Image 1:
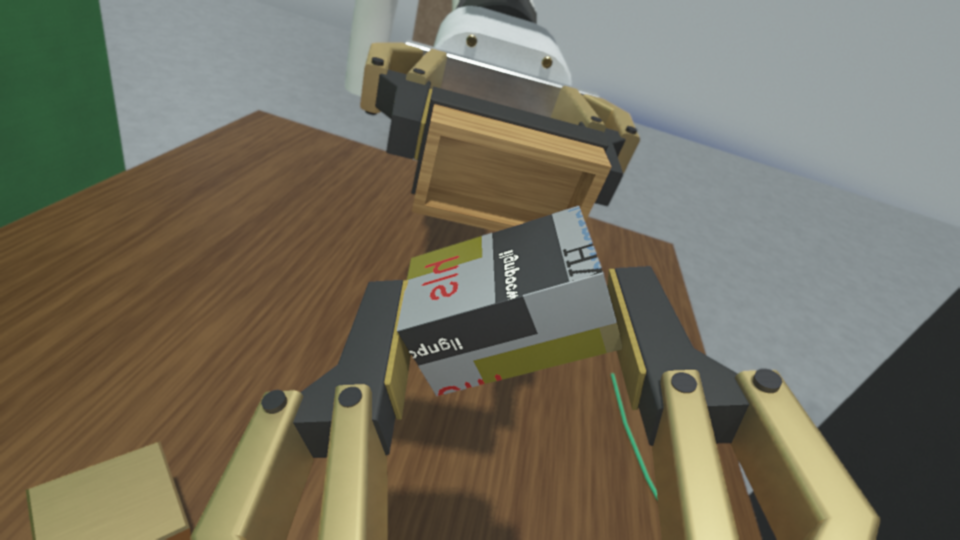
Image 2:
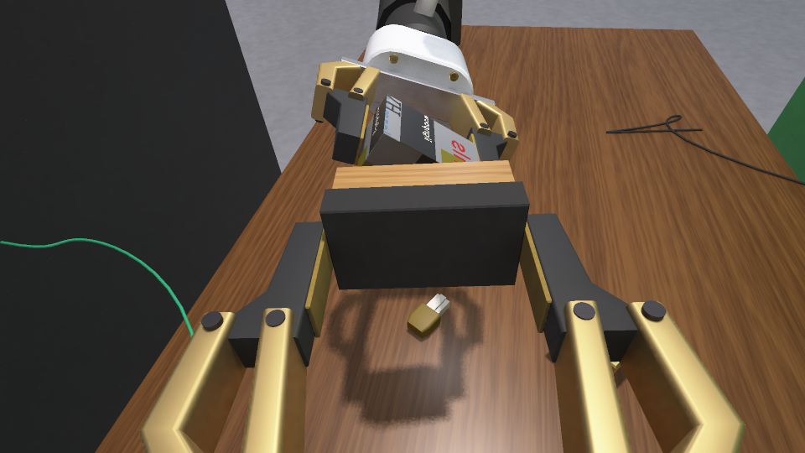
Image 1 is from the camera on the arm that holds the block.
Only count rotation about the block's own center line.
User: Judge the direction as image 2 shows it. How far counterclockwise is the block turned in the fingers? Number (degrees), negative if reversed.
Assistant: -15
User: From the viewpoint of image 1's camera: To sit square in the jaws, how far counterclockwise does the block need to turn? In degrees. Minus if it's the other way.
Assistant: -15
